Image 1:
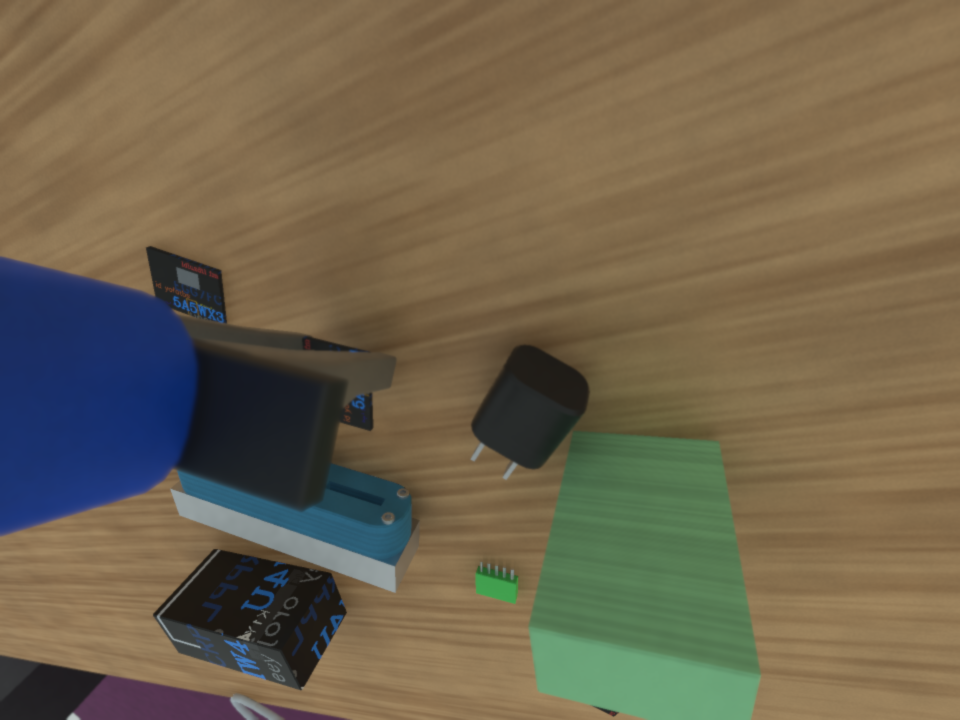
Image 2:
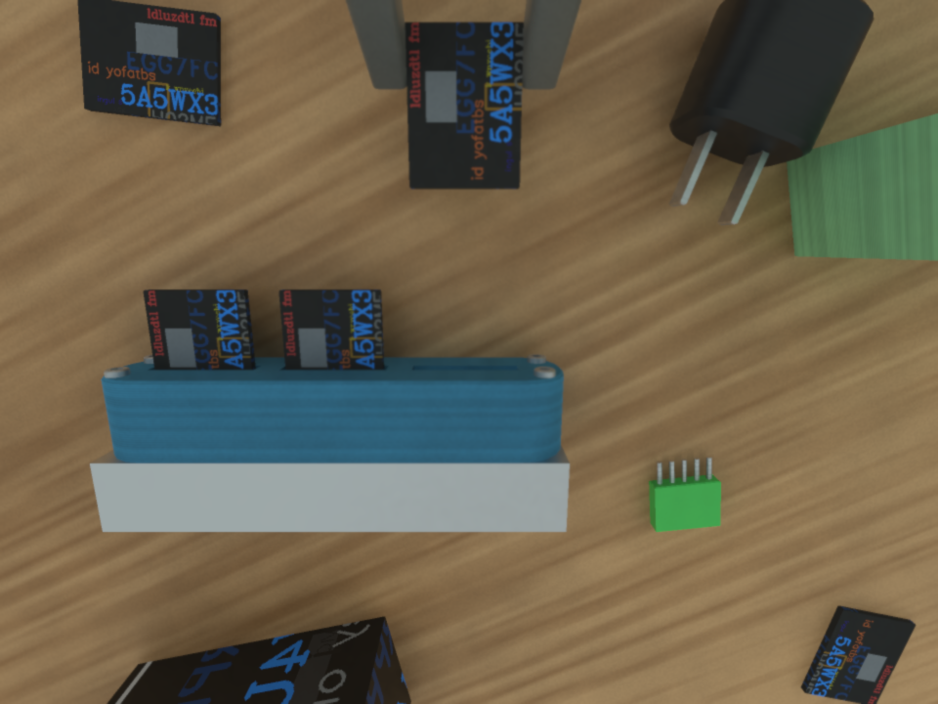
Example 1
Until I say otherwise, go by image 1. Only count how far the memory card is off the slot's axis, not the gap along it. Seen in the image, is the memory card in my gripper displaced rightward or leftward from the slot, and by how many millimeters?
Leftward, 2.7 mm
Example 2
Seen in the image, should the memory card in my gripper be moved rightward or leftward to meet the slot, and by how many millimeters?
Rightward, 2.7 mm
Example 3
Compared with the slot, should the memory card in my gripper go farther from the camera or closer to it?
It should go farther from the camera.
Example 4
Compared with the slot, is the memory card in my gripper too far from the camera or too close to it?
It's too close to the camera.
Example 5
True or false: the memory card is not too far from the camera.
True
